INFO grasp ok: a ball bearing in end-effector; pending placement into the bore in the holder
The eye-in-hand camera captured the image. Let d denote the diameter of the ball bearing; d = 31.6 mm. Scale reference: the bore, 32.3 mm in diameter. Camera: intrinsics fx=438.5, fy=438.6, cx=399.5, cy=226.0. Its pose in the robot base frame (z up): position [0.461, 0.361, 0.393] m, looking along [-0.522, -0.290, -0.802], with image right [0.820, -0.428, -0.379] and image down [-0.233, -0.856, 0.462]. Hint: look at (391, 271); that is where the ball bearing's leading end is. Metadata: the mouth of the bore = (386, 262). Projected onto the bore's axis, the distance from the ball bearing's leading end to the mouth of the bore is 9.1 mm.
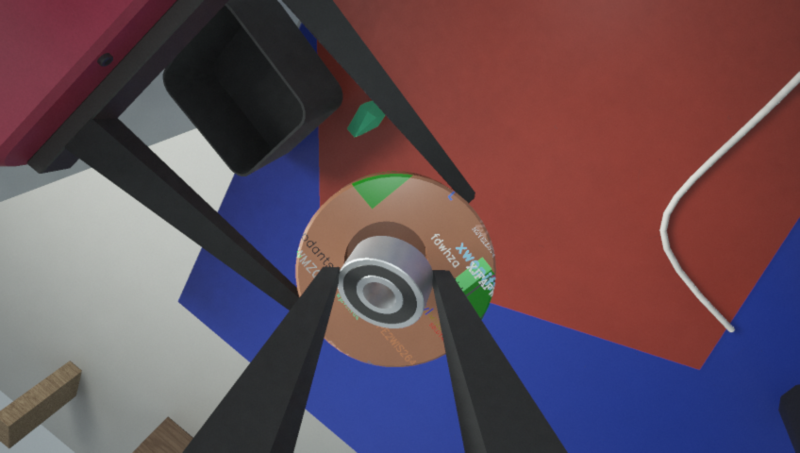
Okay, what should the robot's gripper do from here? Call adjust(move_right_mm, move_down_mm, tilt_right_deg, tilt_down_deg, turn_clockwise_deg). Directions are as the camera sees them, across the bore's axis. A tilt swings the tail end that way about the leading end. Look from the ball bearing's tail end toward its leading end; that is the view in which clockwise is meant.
adjust(-2.1, -0.9, 20, -25, 0)

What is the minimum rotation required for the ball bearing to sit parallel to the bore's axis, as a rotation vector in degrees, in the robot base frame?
[-14, 29, 4]

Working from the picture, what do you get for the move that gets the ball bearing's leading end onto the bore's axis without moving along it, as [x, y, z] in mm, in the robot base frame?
[-1.4, 1.7, 0.6]
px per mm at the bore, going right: 2.6
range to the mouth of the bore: 16.8 cm
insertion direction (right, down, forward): [-0.02, -0.17, 0.98]
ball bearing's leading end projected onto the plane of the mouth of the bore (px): (391, 265)
